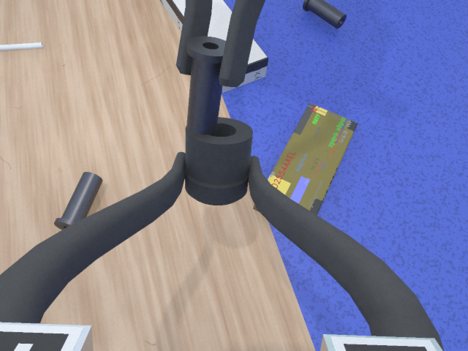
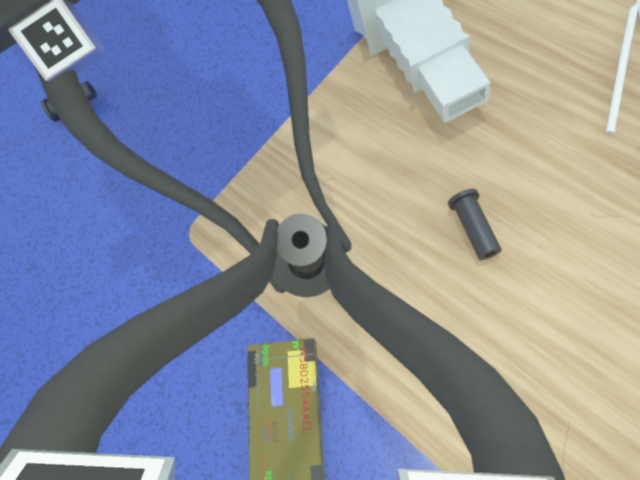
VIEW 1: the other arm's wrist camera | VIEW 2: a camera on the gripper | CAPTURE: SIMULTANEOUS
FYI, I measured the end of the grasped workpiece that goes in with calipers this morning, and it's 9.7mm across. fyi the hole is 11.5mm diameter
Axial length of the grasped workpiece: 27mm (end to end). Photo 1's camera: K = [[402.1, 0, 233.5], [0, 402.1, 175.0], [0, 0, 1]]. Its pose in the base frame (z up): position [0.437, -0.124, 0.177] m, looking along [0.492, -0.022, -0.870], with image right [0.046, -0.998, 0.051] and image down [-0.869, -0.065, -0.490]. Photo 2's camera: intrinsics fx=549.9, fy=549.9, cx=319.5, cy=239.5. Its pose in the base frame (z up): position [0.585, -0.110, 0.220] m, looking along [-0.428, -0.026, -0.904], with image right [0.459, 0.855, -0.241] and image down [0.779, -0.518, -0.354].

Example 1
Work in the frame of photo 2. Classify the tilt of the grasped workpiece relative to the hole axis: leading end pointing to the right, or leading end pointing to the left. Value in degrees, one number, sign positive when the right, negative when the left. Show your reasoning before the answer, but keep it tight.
Leading end at [315, 241]
20 mm back along its center line: [304, 240]
If it were straight, that would be at [317, 248]
The difference has a component of 12.4 px to the left
At about 3.8 px/mm, that's 12.4 / 3.8 = 3.3 mm
Its tail end leans asin(3.3 / 20) = 9° that way, so its leading end points to the right
So: 9

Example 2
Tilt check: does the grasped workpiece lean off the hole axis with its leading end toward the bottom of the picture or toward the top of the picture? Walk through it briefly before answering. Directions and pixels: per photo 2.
Leading end at [315, 241]
20 mm back along its center line: [304, 240]
If it were straight, that would be at [317, 248]
The difference has a component of 8.5 px toward the top of the picture
At about 3.78 px/mm, that's 8.5 / 3.78 = 2.2 mm
Its tail end leans asin(2.2 / 20) = 6° that way, so its leading end points toward the bottom of the picture
So: Down

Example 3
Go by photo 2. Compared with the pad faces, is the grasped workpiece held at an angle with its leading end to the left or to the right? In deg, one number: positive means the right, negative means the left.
10

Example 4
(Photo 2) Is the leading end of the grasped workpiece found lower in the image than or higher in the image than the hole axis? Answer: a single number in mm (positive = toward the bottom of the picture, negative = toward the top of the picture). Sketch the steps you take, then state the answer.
Leading end at [315, 241], hole at [306, 260]
Gap along the axis ≈ 2.5 mm
Pushed straight in, it lands at [315, 240]
Its miss has a component of 20.2 px toward the top of the picture
Scale that way ≈ 3.27 px/mm
Offset = 20.2 / 3.27 = 6.2 mm
So: -6.2
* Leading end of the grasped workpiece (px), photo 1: [201, 126]
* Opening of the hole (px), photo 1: [219, 129]
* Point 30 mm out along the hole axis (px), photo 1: [224, 36]
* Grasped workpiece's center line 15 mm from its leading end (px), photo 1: [206, 84]
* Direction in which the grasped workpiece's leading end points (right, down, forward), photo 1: [-0.14, 0.75, 0.64]
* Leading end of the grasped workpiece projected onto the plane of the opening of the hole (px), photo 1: [201, 133]
